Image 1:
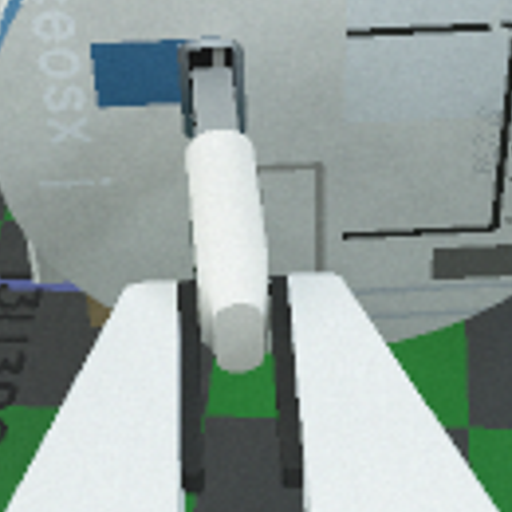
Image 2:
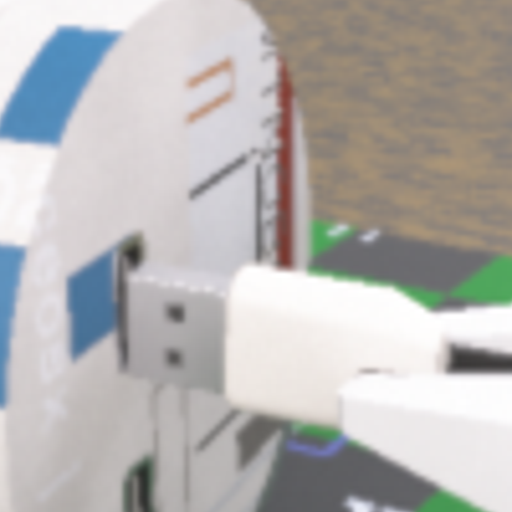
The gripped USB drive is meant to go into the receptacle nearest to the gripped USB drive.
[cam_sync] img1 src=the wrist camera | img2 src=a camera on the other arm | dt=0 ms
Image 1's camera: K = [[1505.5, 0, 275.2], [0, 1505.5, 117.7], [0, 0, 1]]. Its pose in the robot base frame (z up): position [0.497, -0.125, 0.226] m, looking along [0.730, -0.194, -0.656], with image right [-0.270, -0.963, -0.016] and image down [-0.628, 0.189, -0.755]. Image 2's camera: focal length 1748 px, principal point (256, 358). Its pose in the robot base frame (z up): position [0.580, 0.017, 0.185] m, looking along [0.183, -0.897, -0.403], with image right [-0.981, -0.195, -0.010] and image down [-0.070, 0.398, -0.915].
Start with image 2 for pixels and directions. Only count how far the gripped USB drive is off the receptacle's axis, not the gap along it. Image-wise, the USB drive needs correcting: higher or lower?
Higher
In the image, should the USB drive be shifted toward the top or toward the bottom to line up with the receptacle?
Toward the top
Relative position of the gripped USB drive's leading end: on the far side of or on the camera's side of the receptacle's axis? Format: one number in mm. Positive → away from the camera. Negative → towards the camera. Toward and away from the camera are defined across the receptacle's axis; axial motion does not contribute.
1
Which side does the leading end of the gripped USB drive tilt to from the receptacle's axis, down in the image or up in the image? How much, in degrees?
Up, 1°
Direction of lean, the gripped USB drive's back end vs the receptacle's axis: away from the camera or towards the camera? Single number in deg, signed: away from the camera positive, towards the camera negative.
3
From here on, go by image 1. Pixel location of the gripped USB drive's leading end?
(213, 105)
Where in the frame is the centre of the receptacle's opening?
(212, 90)
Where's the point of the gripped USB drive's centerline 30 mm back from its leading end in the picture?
(235, 305)
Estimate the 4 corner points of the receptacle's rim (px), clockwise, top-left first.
(187, 48), (233, 46), (237, 130), (193, 133)
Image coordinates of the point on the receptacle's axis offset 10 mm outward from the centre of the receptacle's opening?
(215, 148)
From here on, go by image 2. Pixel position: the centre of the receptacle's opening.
(130, 303)
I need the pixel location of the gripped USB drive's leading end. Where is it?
(135, 319)
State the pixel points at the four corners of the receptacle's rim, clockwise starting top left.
(116, 255), (139, 240), (143, 348), (121, 365)
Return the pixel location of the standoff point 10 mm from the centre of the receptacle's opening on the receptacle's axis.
(214, 316)
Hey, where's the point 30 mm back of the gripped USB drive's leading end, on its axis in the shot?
(400, 367)
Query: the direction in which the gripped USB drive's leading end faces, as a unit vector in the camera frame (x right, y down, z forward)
[-0.93, -0.17, 0.31]
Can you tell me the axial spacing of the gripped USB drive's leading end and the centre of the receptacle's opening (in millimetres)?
0 mm
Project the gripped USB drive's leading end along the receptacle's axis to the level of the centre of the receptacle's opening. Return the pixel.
(131, 318)
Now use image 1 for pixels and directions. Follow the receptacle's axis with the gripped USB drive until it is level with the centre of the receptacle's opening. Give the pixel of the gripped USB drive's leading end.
(213, 102)
